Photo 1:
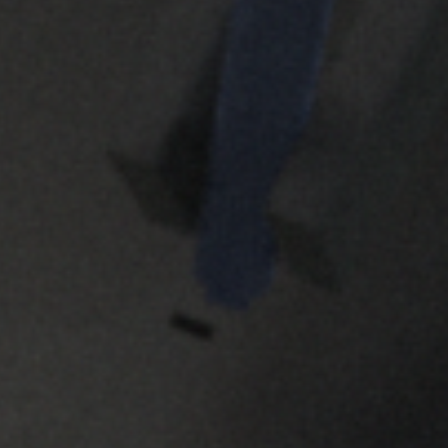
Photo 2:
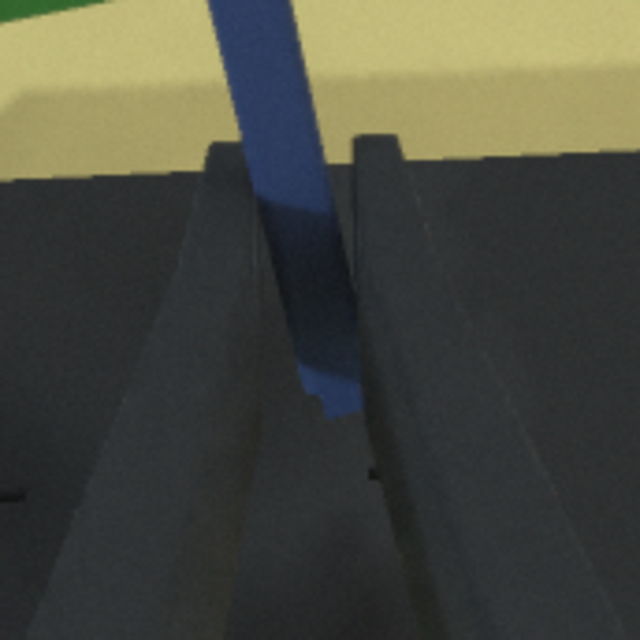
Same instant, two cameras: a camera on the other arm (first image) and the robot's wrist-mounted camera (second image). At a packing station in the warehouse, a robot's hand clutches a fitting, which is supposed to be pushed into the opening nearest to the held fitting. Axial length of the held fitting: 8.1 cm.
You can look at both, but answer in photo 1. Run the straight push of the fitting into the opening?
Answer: No. Swing the fitting's top 6.6° left and 4.0° away from the camera, pivoting on its tip. Twist it 10.2° clockwise, as seen from its top. Shift the fitting 3.5 mm left and 3.2 mm away from the camera. Then slide it straight in.
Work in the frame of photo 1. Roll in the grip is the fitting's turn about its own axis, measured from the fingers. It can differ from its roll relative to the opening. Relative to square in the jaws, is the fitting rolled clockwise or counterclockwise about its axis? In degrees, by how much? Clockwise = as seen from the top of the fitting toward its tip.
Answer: counterclockwise, 10.2°
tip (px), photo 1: (227, 301)
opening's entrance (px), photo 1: (191, 326)
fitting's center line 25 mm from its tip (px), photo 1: (252, 166)
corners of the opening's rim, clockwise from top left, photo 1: (174, 311), (216, 327), (208, 341), (167, 325)
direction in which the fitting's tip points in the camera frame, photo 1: [-0.13, 0.53, 0.84]
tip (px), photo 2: (344, 410)
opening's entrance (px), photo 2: (388, 472)
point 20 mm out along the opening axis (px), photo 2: (388, 349)
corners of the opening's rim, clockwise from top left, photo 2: (367, 467), (408, 464), (409, 477), (368, 480)
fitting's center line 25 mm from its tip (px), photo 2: (306, 247)
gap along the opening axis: 9.5 mm
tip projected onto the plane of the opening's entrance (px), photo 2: (345, 466)
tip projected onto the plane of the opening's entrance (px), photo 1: (230, 352)
